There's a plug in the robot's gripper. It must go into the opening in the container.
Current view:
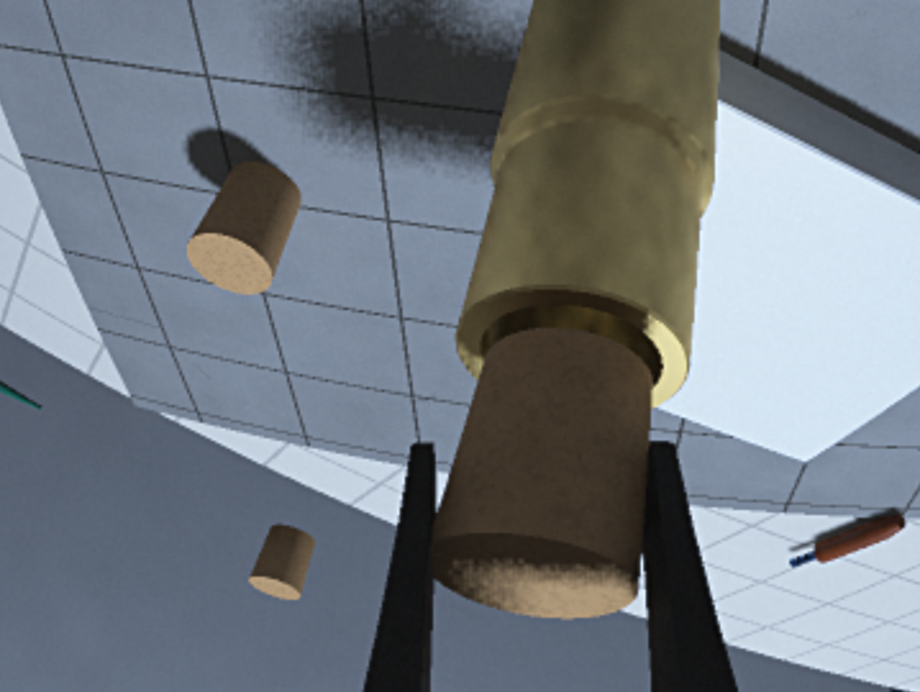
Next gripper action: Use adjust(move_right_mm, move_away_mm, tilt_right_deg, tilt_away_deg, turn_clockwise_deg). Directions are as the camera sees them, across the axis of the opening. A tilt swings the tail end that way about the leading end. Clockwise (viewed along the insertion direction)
adjust(0.0, 0.0, 0, 0, 0)
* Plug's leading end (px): (567, 378)
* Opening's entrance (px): (571, 360)
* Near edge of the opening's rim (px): (580, 306)
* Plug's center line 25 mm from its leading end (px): (531, 568)
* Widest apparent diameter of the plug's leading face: 170 px
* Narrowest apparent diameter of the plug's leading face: 92 px
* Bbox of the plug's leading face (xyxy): [483, 327, 652, 422]
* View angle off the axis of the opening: 56°
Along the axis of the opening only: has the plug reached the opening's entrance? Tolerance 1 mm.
No
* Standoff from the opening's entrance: 3 mm
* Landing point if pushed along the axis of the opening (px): (570, 360)
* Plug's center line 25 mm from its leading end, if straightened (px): (531, 569)
